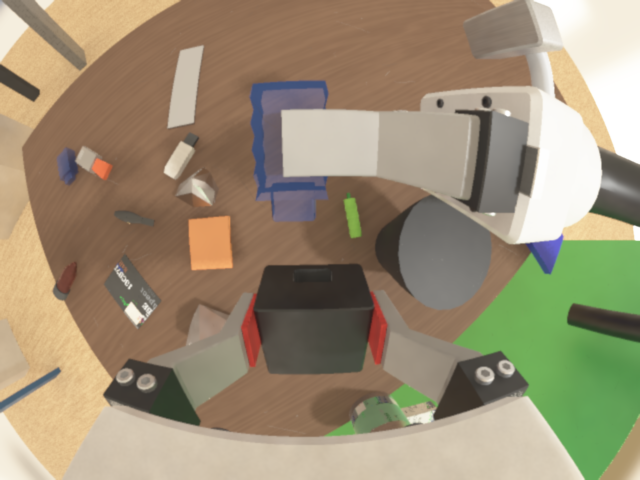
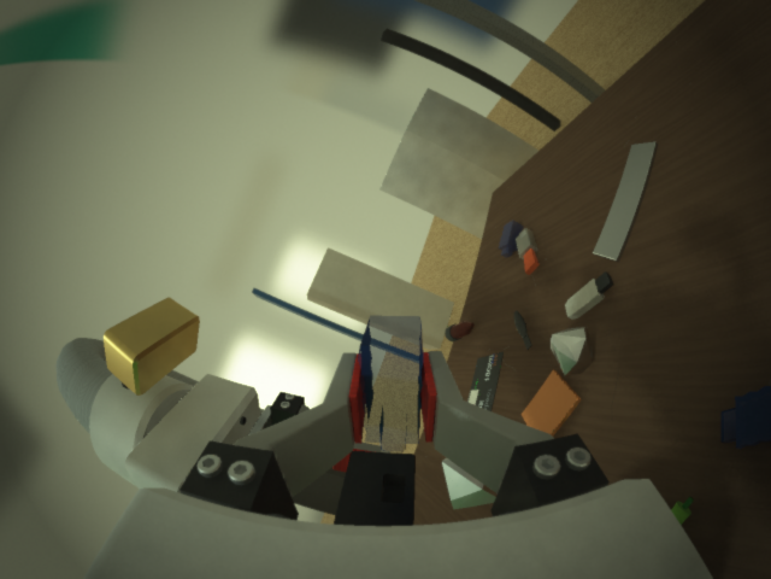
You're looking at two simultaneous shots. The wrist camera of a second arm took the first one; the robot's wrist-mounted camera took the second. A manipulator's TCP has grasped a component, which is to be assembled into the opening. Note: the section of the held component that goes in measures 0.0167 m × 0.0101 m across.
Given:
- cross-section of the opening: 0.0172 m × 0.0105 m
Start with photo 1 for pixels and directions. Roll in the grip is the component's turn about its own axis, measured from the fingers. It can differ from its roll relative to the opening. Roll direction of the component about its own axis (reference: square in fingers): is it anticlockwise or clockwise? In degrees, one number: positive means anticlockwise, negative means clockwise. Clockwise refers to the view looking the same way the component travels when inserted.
-4

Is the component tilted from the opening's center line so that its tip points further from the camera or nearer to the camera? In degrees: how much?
0 degrees

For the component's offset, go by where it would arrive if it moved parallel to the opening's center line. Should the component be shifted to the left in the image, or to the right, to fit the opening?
It should be shifted to the right.

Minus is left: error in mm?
-6.9 mm

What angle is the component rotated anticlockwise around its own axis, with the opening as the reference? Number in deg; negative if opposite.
0
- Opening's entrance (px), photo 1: (312, 275)
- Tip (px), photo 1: (294, 217)
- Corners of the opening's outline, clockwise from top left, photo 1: (294, 269), (330, 268), (332, 281), (292, 282)
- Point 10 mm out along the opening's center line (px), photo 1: (312, 256)
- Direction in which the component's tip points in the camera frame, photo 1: [0.00, 0.90, 0.44]
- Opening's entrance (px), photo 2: (393, 487)
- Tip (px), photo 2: (394, 438)
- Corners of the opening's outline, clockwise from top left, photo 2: (383, 473), (405, 474), (404, 503), (380, 502)
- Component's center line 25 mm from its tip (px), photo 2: (393, 391)
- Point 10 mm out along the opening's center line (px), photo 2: (393, 475)
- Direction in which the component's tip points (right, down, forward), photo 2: [0.02, 0.95, 0.30]
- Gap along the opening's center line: 28.0 mm
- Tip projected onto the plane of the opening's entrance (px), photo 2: (394, 476)
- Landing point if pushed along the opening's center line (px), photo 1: (297, 275)
